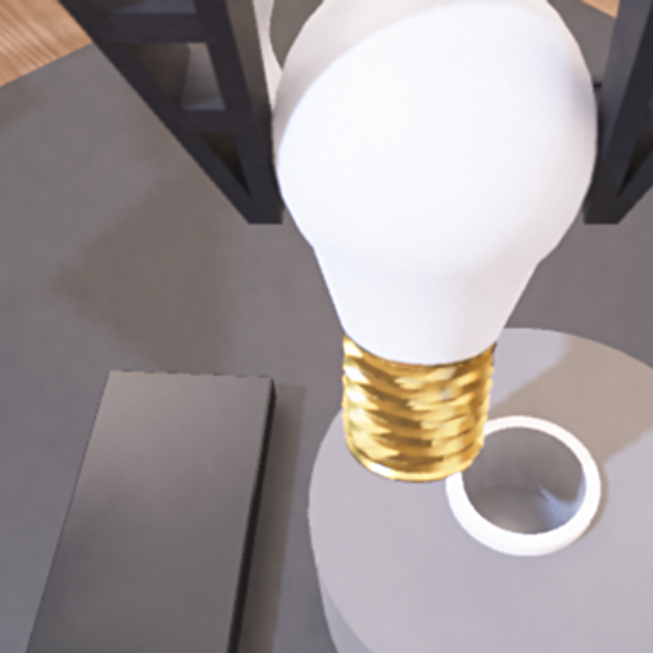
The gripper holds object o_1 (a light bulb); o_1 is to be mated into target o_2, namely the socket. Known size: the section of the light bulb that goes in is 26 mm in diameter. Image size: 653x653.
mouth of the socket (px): (524,478)
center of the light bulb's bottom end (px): (413,438)
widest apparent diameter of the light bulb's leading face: 128 px
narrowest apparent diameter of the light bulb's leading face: 82 px
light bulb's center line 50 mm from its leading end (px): (431,172)
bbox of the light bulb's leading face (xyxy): [349, 400, 476, 482]
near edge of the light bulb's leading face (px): (401,481)
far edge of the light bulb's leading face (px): (423,401)
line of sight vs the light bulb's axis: 50 deg
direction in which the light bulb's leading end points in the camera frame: [-0.06, 0.75, 0.66]
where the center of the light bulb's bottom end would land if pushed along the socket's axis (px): (410,493)

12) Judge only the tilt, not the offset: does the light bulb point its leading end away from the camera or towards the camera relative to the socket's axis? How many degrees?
towards, 17 deg

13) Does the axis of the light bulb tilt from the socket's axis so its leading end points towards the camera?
yes

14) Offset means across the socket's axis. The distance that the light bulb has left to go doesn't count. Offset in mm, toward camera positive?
8 mm

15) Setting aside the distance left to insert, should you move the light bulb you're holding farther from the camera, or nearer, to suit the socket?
Farther

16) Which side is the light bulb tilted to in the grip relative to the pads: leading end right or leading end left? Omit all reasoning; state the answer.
left

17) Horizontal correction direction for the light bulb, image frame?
right
